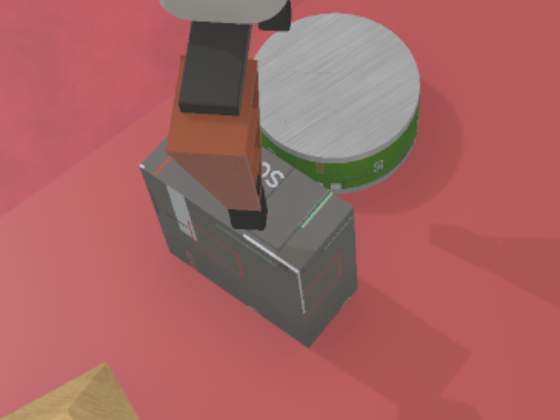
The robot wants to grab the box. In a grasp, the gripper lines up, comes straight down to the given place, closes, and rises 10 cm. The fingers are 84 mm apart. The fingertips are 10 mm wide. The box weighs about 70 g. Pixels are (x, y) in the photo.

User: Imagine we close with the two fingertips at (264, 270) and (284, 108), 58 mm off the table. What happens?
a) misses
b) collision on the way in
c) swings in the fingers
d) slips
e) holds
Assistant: b
